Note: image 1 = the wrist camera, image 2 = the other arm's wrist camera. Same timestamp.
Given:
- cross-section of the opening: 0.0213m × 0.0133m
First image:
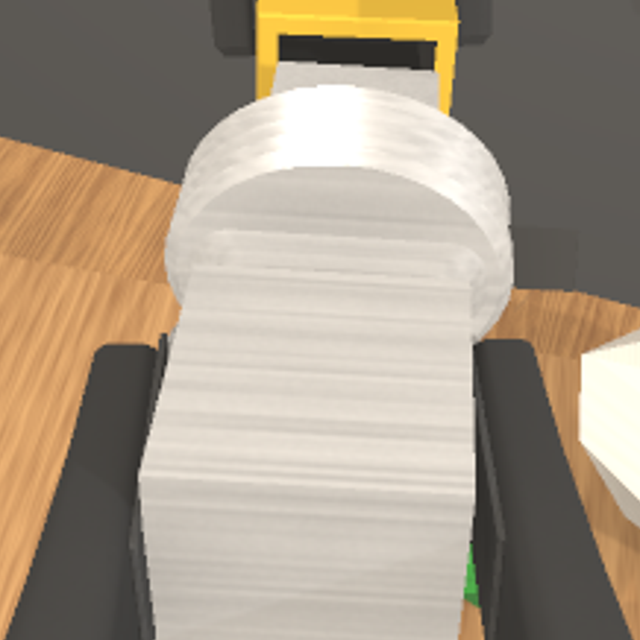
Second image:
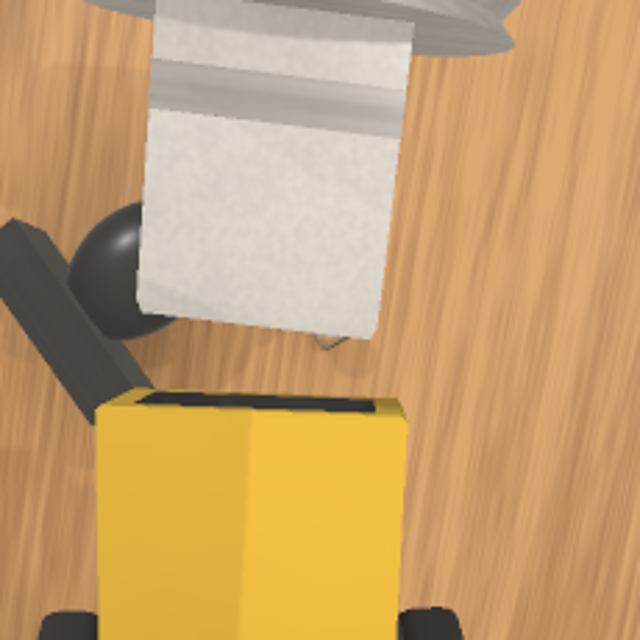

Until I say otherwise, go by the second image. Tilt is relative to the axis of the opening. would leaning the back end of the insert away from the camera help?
yes
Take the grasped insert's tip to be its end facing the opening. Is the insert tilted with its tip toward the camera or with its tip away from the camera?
It's tilted 2° with its tip away from the camera.
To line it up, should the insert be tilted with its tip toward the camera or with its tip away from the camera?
Tilt it 2° with its tip toward the camera.
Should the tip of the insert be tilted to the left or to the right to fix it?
The tip should be tilted to the right.
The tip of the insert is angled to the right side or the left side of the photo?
It is angled to the left side.
